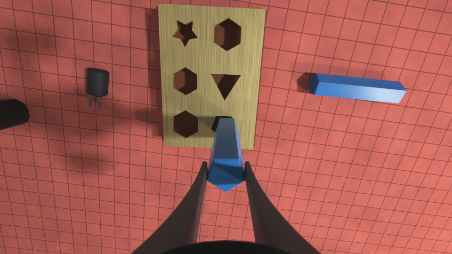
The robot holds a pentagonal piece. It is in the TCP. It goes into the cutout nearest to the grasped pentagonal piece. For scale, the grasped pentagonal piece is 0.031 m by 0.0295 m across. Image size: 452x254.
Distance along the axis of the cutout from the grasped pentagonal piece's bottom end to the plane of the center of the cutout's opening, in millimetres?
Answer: Hard to tell at this size: about 0 to 19 mm. A closer look would settle it.
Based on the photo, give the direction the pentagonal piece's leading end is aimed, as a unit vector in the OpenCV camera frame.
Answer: [0.01, -0.30, 0.96]
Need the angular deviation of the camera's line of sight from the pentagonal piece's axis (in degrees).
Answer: 17
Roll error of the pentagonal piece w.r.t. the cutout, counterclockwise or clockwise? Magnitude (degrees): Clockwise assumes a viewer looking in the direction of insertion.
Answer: 3 deg counterclockwise
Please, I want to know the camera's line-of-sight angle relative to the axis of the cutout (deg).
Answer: 16
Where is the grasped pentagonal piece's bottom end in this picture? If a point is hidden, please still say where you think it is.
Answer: (226, 127)
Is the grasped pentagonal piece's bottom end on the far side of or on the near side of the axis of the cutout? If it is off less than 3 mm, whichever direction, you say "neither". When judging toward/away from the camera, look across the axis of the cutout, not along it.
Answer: neither
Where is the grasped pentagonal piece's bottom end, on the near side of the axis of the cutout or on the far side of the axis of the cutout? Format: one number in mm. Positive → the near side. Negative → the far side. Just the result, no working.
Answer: -0.2
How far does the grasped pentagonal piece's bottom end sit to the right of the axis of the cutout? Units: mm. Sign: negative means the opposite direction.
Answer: 4.8
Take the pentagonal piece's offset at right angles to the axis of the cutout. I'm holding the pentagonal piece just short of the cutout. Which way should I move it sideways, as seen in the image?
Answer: Left.
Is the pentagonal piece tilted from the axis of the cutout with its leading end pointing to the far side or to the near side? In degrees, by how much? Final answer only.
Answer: 1 deg to the near side
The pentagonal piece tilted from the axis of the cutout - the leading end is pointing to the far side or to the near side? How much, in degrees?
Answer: 1 deg to the near side
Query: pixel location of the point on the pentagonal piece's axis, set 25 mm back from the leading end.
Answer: (226, 133)
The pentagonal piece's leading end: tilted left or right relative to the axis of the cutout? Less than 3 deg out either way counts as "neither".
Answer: neither
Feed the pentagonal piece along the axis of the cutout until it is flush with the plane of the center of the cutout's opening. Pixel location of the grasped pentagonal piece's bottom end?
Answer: (226, 126)
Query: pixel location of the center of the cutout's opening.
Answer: (223, 126)
